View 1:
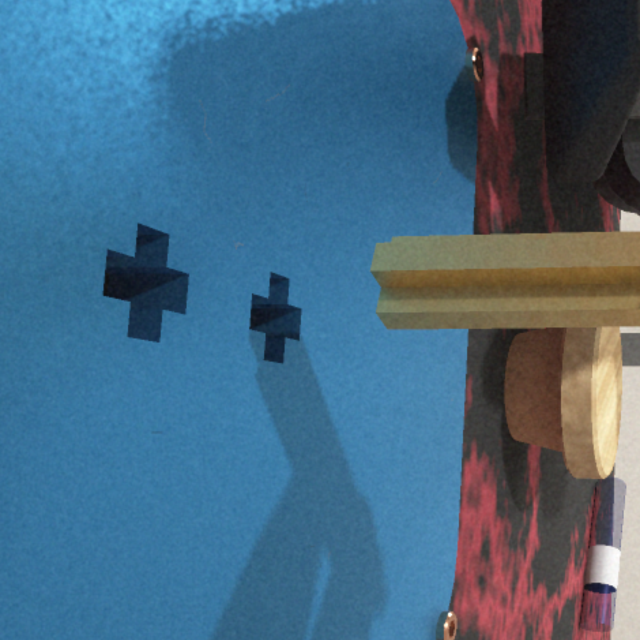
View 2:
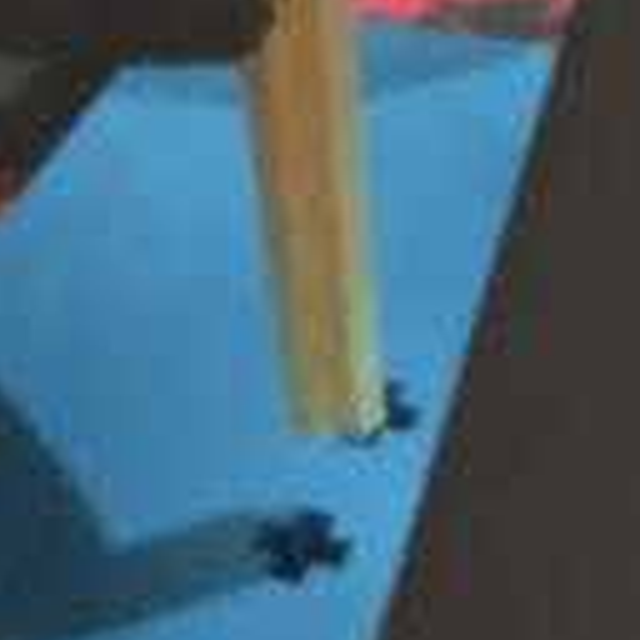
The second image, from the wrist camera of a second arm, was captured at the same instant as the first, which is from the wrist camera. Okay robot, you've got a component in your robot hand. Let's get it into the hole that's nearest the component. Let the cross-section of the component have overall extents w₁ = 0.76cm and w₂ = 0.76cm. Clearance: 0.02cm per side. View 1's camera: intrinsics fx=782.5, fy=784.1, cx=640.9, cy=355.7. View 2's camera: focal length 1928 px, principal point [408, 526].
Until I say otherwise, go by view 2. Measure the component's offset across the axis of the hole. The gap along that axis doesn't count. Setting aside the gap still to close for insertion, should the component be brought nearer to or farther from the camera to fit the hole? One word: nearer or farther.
nearer
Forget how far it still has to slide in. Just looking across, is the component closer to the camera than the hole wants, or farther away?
farther away
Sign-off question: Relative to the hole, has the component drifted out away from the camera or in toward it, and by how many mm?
Out away from the camera, 2.1 mm
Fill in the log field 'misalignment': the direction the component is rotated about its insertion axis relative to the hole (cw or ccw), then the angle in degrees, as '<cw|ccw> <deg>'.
cw 22
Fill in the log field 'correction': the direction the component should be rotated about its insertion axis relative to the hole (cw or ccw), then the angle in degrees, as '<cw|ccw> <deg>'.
ccw 22
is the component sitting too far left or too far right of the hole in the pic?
too far right
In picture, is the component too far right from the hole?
Yes
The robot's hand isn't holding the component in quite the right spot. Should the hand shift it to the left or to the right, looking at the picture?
It should shift it to the left.
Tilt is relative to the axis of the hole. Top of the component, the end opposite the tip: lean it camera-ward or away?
Away
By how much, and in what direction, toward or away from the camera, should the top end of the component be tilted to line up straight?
2° away from the camera
